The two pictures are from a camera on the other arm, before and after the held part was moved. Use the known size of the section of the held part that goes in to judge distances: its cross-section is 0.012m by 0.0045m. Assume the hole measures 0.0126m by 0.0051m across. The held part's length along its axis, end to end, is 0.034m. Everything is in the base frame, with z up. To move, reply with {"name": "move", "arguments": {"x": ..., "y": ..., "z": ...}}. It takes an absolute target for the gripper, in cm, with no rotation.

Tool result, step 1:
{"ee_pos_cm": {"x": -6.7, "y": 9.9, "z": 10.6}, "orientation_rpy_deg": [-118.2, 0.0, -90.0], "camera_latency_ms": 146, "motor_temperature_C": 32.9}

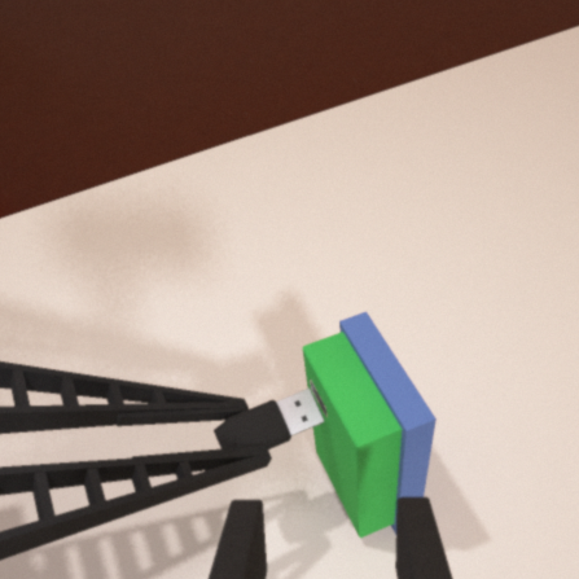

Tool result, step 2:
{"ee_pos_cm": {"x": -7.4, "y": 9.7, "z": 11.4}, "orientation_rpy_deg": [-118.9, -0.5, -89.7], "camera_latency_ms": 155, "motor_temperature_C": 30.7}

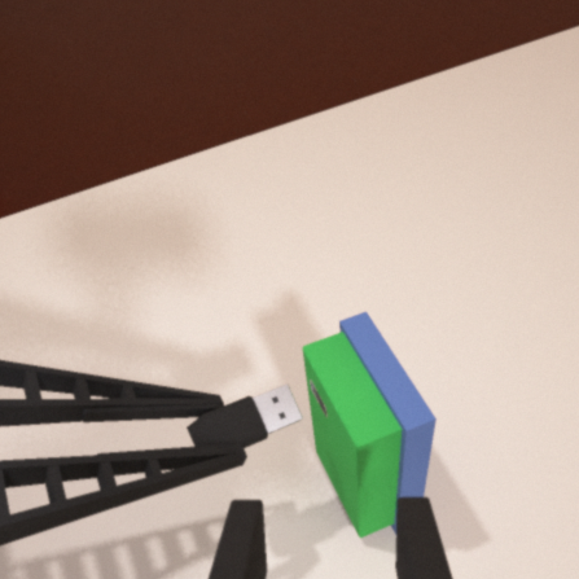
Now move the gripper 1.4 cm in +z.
{"name": "move", "arguments": {"x": -7.4, "y": 9.7, "z": 12.8}}
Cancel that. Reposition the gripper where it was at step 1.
{"name": "move", "arguments": {"x": -6.7, "y": 9.9, "z": 10.6}}
